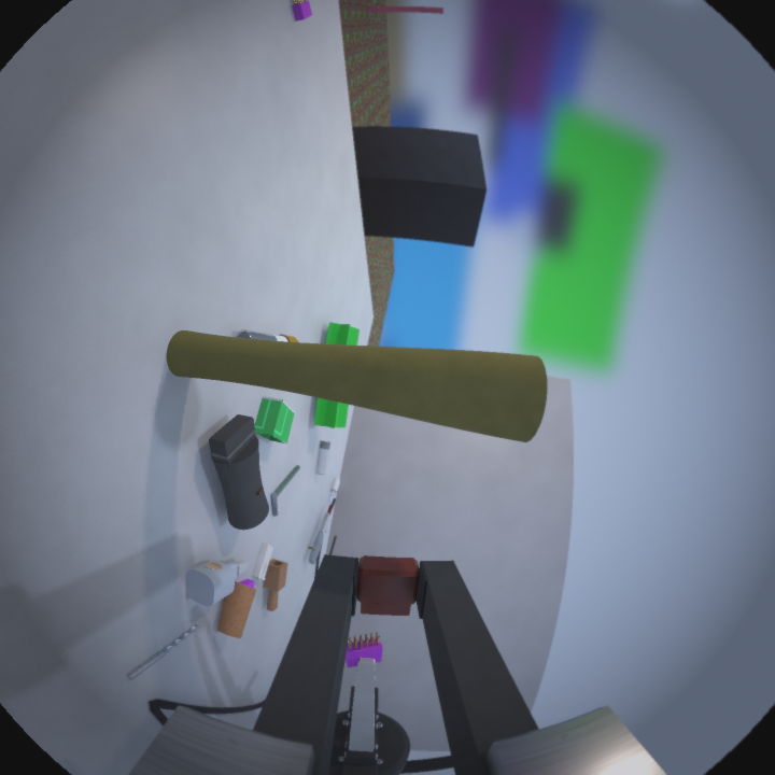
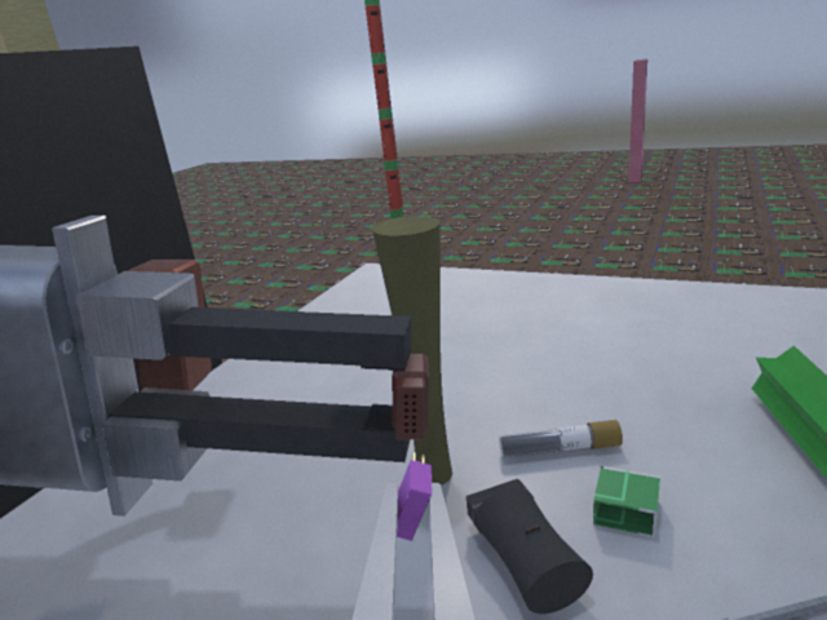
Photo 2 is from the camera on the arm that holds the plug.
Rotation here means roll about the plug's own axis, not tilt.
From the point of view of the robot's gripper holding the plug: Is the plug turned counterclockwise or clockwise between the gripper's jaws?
clockwise
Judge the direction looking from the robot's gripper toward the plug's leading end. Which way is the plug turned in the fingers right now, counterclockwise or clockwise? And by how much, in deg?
19° clockwise
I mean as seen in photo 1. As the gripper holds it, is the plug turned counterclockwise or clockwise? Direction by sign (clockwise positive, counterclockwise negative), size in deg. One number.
-19
